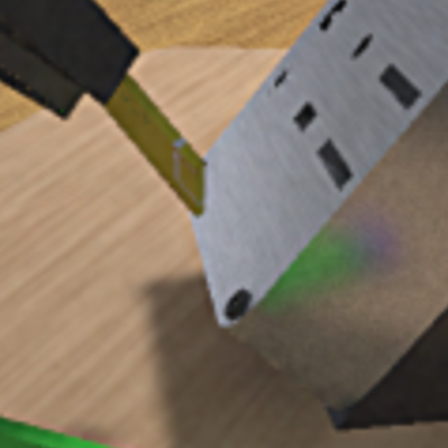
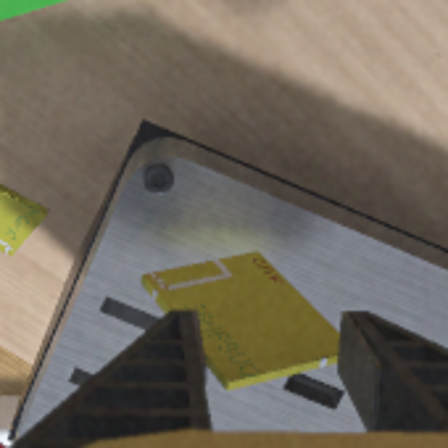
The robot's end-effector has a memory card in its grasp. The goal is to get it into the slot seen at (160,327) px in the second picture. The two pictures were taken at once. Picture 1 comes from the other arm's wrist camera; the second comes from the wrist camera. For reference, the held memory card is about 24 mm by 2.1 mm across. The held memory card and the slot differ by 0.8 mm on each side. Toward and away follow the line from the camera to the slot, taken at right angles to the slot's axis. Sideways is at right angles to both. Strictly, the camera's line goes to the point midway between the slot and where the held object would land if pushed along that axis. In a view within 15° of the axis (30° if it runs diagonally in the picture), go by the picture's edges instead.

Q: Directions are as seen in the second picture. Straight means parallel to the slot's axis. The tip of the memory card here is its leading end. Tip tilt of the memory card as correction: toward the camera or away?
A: As correction, the tip should be tilted 22° away from the camera.

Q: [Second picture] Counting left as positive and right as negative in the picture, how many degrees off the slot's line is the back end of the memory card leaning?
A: -23°

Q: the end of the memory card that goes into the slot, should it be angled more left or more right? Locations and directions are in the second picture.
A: right

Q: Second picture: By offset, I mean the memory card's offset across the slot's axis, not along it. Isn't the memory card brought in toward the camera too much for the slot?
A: Yes

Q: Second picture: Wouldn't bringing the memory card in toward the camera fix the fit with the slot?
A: No

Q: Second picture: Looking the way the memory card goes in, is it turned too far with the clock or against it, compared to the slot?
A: Against it

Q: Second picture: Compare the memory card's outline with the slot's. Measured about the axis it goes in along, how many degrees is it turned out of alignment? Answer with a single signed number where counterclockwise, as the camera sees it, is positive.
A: +23 degrees

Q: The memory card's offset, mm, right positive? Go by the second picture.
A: 9 mm

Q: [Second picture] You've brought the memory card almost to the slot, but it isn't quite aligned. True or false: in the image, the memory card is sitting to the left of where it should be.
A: False

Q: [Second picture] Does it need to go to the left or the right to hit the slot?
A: left
